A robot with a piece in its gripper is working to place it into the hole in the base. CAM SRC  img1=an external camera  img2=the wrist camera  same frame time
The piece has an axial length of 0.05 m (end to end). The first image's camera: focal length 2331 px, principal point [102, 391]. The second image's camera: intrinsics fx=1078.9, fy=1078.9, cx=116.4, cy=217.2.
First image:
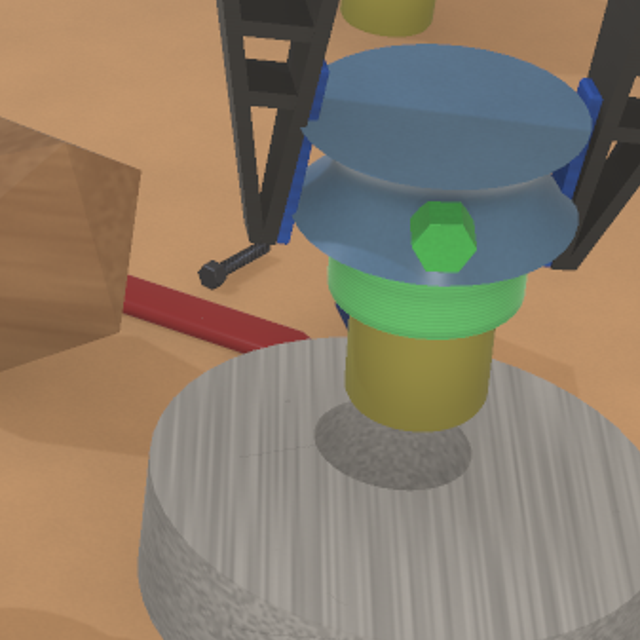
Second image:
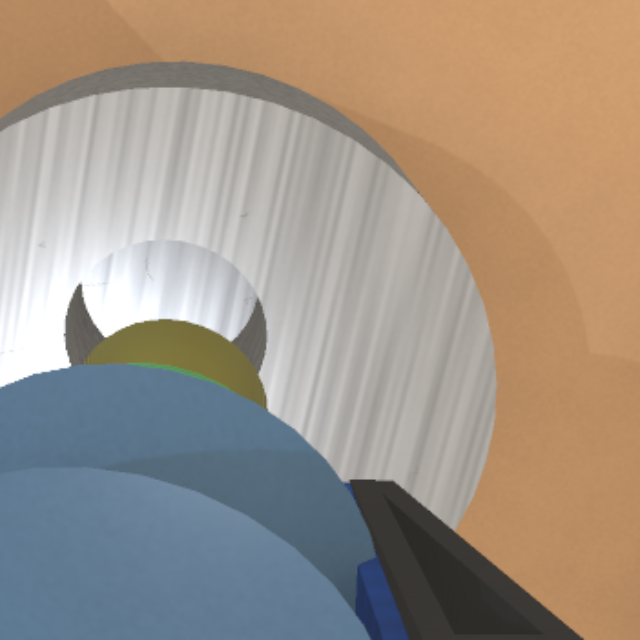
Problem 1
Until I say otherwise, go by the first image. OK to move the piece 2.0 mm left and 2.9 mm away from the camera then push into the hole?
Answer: Not yet. Tilt the piece's back end 4° right and 3° away from the camera, pivoting on its tip. Then make that move, and push it straight in.
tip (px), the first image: [415, 391]
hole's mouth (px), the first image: [392, 443]
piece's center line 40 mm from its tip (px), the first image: [436, 172]
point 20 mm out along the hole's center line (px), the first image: [411, 339]
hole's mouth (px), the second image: [164, 336]
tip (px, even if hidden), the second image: [170, 404]
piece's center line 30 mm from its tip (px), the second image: [134, 561]
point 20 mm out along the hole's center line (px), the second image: [158, 407]
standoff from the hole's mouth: 12.4 mm
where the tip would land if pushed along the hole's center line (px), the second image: [173, 361]
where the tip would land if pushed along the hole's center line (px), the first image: [403, 455]
